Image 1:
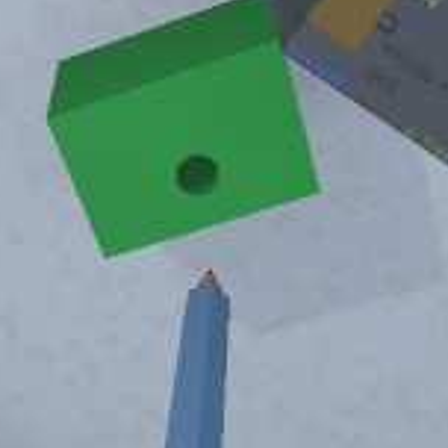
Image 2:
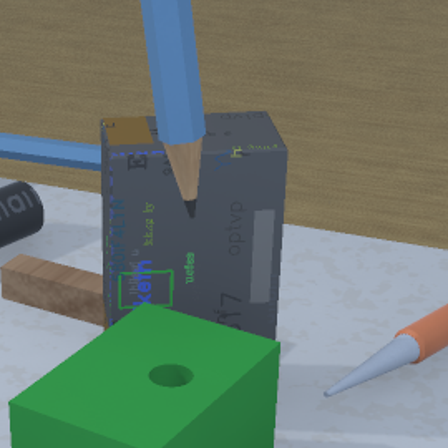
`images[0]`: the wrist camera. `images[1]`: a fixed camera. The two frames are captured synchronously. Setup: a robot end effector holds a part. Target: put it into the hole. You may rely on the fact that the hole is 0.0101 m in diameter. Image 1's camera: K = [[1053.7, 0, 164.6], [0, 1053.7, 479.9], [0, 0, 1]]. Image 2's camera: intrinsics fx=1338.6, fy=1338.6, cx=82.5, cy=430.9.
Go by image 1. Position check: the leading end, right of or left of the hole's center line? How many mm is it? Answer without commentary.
1.5 mm right
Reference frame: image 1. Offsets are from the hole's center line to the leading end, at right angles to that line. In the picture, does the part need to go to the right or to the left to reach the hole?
It needs to go to the left.
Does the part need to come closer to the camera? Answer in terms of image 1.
Yes.
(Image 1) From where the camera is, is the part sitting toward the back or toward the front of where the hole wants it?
back
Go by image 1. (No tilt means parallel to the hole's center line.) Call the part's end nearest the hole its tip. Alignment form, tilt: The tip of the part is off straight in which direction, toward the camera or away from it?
The tip is off straight by 7.6° away from the camera.
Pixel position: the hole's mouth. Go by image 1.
(197, 175)
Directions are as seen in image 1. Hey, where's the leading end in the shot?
(210, 272)
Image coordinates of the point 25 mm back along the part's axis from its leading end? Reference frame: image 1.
(205, 321)
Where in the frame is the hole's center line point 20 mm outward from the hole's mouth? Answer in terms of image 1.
(199, 214)
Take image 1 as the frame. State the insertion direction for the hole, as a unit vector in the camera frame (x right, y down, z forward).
[0.00, -0.65, 0.76]
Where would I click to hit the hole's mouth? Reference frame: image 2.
(171, 375)
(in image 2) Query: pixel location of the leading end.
(192, 217)
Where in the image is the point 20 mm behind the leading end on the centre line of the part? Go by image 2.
(180, 123)
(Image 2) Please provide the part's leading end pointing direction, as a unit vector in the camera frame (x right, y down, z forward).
[0.16, 0.86, 0.49]
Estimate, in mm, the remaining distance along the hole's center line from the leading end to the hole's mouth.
38.9 mm
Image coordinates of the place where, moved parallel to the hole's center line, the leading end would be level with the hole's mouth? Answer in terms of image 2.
(188, 379)
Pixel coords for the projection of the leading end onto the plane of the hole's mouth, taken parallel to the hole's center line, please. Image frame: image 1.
(204, 190)
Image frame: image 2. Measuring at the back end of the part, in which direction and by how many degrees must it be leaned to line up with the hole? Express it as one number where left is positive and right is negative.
-7.9°
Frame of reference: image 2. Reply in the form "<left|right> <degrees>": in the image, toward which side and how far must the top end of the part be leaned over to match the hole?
right 7.9
